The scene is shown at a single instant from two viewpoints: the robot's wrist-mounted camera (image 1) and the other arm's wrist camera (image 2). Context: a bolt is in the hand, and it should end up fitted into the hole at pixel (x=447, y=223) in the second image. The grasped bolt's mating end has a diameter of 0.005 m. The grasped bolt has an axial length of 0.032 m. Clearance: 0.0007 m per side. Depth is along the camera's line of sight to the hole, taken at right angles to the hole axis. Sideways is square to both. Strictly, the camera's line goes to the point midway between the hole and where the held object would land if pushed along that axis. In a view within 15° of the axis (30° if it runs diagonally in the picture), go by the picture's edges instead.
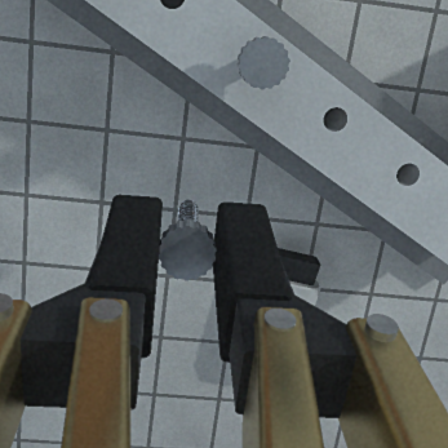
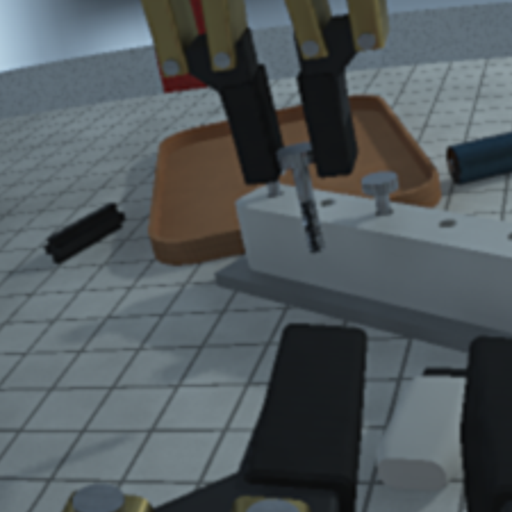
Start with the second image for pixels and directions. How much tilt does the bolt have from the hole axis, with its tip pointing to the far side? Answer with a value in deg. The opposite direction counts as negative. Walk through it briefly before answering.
Tip at [317, 250]
30 mm back along its center line: [297, 155]
If it were straight, that would be at [299, 156]
The difference has a component of 1.4 px to the far side
At about 1.1 px/mm, that's 1.4 / 1.1 = 1.3 mm
Its back end leans asin(1.3 / 30) = 2° that way, so its tip points to the near side
Answer: -2
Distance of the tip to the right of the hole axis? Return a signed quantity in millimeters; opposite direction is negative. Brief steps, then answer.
Tip at [317, 250], hole at [447, 223]
Gap along the axis ≈ 5.9 mm
Pushed straight in, it lands at [320, 267]
Its miss has a component of 132.5 px left
Scale that way ≈ 3.23 px/mm
Offset = 132.5 / 3.23 = 41.0 mm
Answer: -41.0
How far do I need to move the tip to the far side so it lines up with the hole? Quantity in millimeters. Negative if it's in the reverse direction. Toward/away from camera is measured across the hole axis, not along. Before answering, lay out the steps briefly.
The second image: tip at [317, 250], hole at [447, 223]
The first image: tip at [188, 208], hole at [335, 119]
Let g be the gap along the axis, d the offset away from the second image's camera, and s the offset to the right in the second image
s ≈ -41.0 mm
In the second image it looks -2.8 mm out along the axis: 0.92 g + 0.4 d + 0.03 s = -2.8
In the first image it looks 38.9 mm across the axis (down is positive): -0.79 d - 0.61 s = 38.9
Solving: g = 5.9 mm, d = -17.6 mm
Answer: 17.6
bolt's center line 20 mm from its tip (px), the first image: [187, 234]
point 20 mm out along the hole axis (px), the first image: [359, 134]
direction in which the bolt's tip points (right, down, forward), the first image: [-0.03, -0.25, 0.97]
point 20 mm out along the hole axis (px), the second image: [440, 165]
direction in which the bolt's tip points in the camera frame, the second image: [0.14, 0.89, 0.44]
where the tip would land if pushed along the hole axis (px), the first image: [188, 201]
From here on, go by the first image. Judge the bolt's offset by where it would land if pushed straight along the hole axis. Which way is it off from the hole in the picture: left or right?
Left
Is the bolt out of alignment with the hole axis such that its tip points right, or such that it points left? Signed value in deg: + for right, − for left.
0
